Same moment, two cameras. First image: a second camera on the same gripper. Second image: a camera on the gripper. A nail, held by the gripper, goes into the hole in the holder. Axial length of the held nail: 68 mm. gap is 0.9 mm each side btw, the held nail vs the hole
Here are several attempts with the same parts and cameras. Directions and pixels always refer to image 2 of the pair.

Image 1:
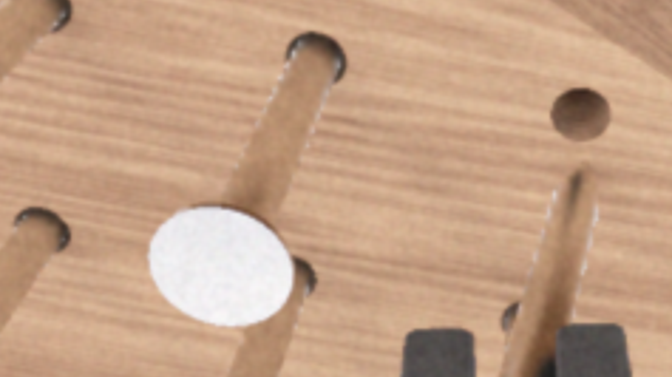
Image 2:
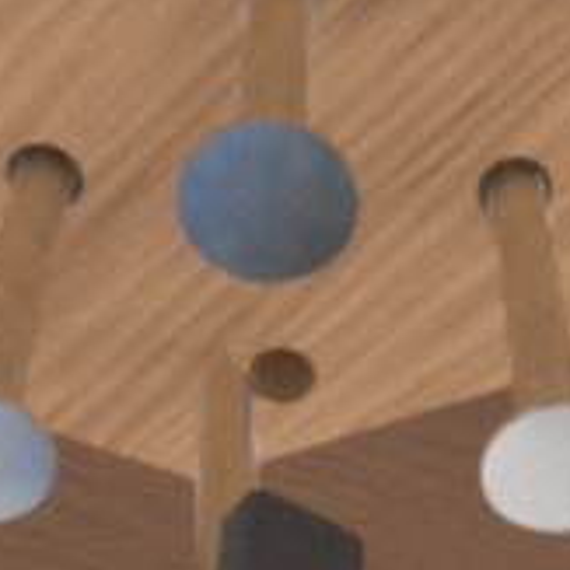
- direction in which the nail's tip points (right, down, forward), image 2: [-0.09, -0.57, 0.81]

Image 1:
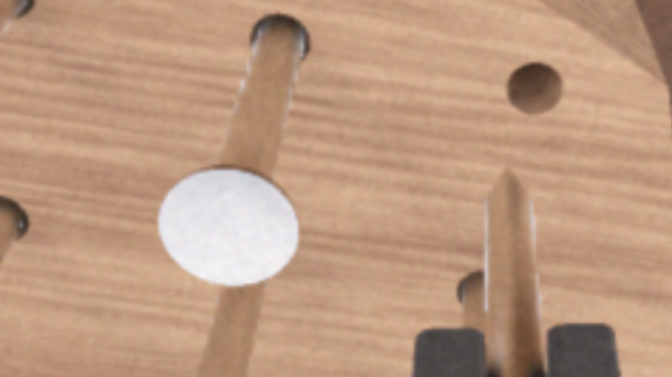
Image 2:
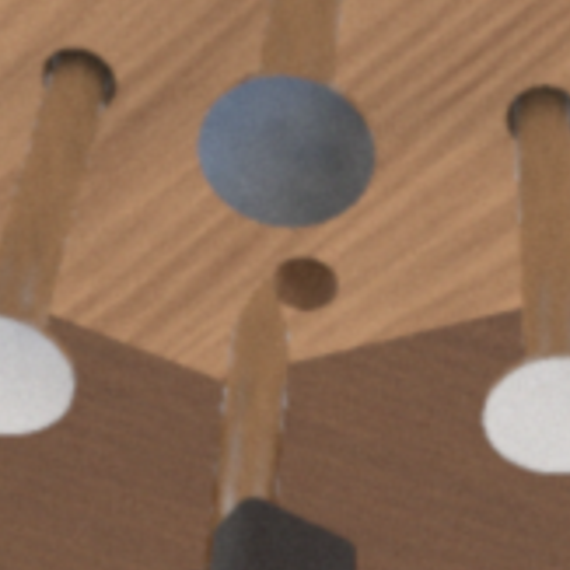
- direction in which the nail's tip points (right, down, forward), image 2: [0.00, -0.72, 0.70]

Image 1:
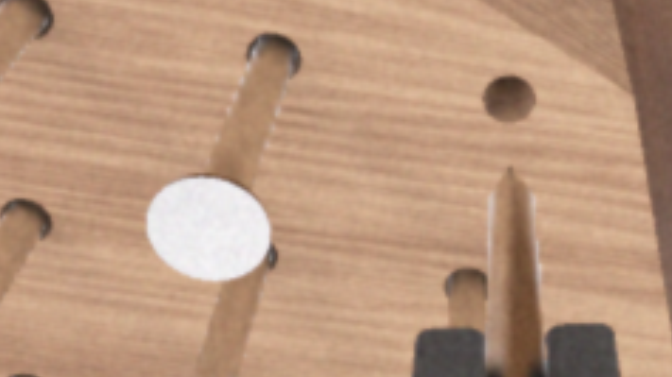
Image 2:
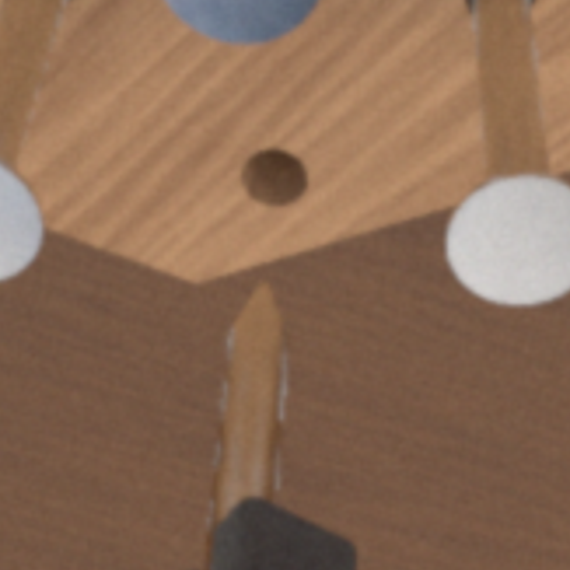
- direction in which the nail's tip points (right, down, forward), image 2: [0.00, -0.71, 0.70]

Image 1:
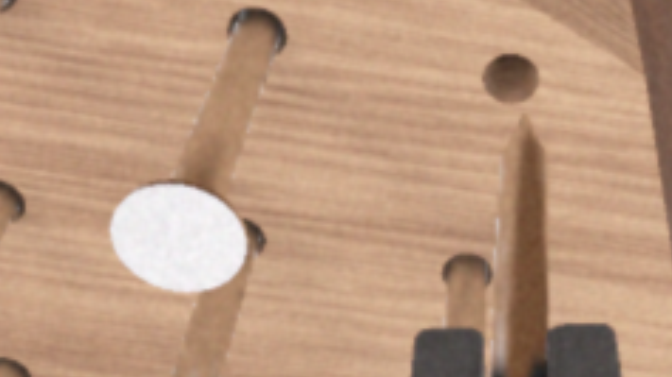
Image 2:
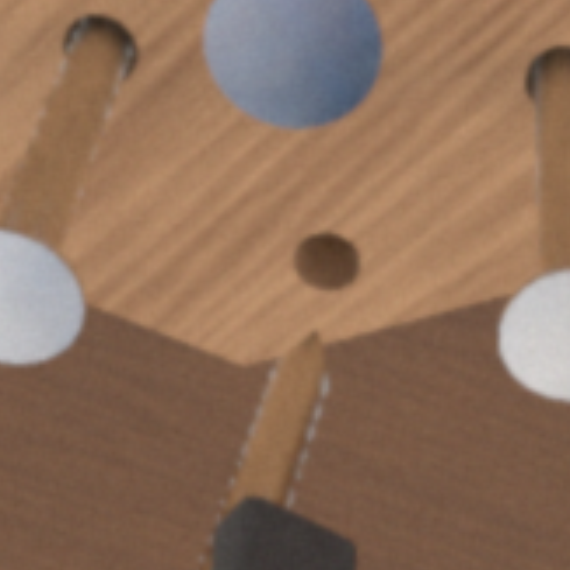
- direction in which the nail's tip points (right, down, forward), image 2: [0.13, -0.60, 0.79]
